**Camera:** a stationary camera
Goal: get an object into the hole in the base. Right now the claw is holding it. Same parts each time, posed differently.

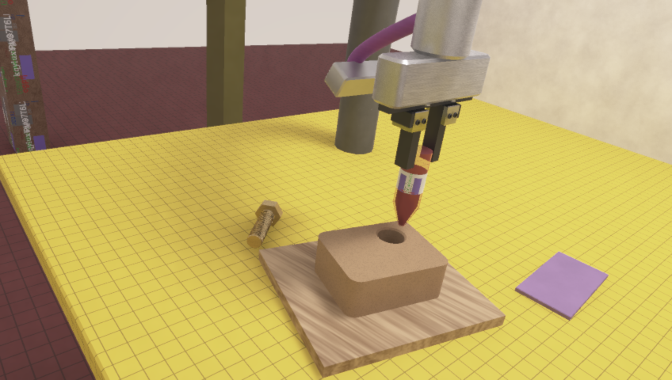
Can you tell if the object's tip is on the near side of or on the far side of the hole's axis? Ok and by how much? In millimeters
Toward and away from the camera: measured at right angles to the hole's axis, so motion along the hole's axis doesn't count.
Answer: far side, 9.1 mm
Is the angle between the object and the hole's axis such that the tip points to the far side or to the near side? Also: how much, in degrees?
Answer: near side, 2°
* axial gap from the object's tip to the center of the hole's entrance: 7.8 mm

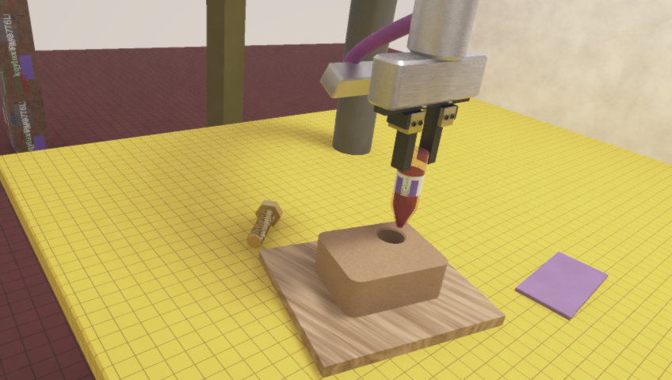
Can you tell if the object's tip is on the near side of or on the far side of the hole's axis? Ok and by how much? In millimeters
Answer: far side, 4.9 mm
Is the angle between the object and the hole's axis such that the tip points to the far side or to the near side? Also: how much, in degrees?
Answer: 0°
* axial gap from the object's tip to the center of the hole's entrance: 7.8 mm

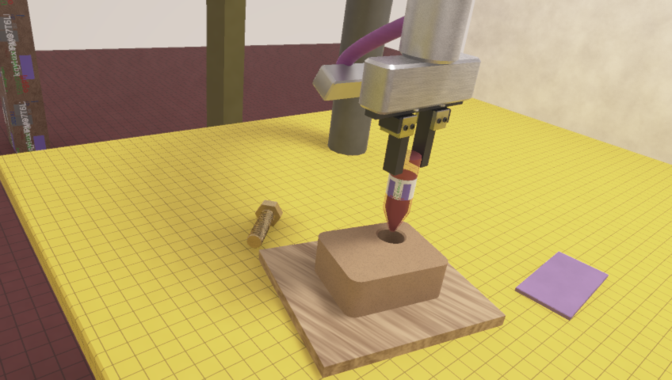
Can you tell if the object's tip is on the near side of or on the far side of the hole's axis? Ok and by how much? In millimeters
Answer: far side, 0.2 mm
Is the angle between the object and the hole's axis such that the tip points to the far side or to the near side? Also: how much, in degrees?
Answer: 0°
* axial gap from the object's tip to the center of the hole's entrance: 5.4 mm

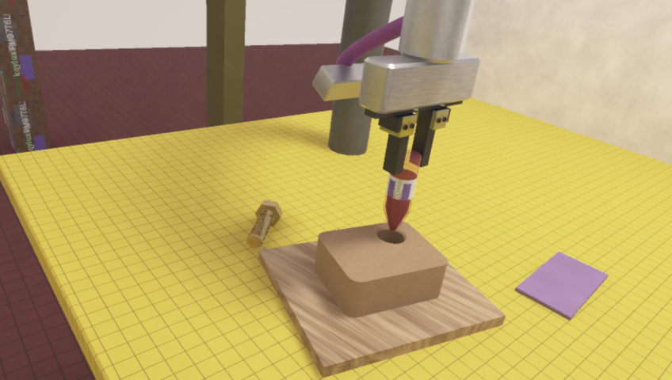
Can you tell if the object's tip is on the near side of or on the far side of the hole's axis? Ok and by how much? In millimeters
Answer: 0.0 mm
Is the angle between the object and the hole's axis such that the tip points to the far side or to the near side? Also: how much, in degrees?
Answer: 0°
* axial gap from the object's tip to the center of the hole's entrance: 5.6 mm

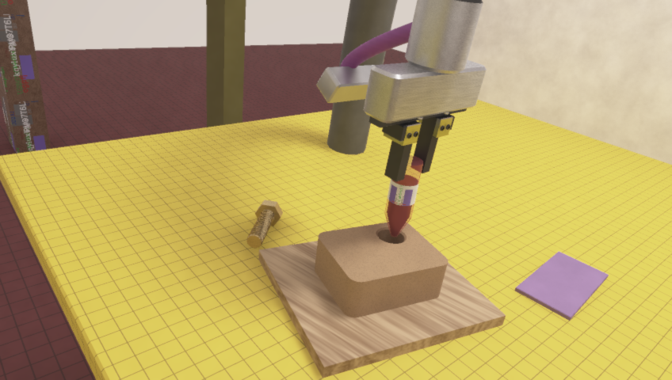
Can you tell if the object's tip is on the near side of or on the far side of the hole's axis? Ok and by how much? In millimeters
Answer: near side, 0.4 mm
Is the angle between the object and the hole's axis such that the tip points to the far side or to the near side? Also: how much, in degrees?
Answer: 0°
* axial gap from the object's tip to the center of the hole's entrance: 0.7 mm

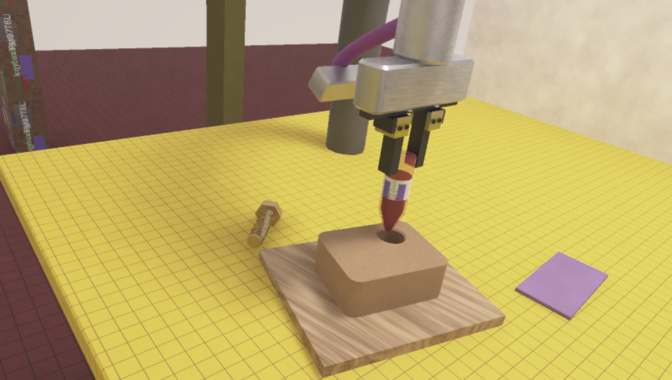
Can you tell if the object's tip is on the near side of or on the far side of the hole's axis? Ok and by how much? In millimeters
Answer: far side, 0.6 mm
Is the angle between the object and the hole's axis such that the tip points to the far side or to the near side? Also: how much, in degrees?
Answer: 0°
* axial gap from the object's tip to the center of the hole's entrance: 3.7 mm

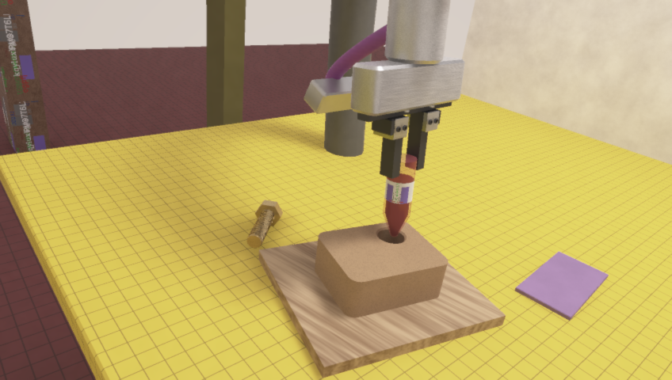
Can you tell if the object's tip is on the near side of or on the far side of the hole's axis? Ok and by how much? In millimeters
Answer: near side, 0.2 mm
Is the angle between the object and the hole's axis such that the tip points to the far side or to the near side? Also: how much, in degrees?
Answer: near side, 3°
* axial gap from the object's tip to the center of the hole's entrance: 0.4 mm

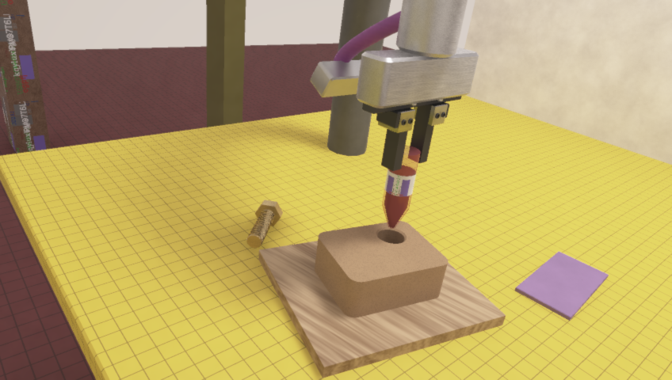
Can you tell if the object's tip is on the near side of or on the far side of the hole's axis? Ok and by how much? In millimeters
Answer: near side, 1.6 mm
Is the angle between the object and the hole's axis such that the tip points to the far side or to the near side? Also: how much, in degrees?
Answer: 0°
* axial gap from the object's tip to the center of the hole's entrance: 9.5 mm
